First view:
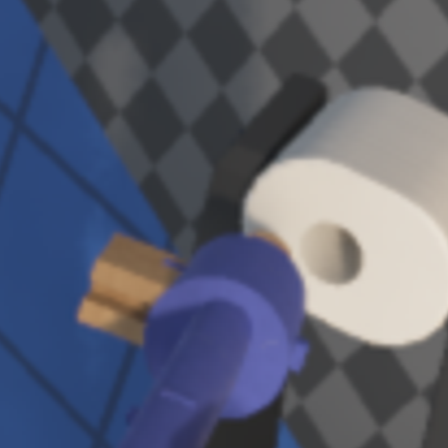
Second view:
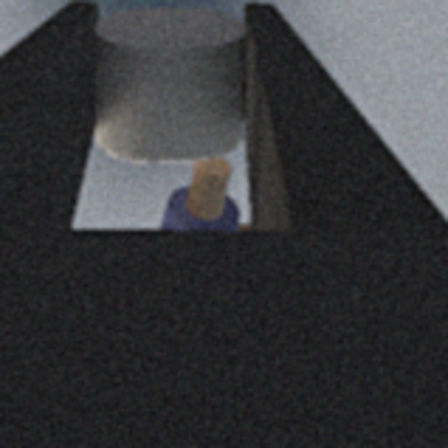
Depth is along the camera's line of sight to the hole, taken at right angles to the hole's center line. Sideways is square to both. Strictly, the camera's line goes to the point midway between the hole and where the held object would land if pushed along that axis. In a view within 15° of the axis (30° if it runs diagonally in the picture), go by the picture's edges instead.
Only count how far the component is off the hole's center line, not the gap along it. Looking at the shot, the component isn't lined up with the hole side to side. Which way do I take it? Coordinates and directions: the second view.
Left
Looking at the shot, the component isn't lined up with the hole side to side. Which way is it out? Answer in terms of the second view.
Right
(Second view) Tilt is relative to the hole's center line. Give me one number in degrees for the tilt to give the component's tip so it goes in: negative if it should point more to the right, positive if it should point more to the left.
+10°
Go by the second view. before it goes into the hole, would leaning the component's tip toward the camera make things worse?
yes
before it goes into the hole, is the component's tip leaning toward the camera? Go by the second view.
yes
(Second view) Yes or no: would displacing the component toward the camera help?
No
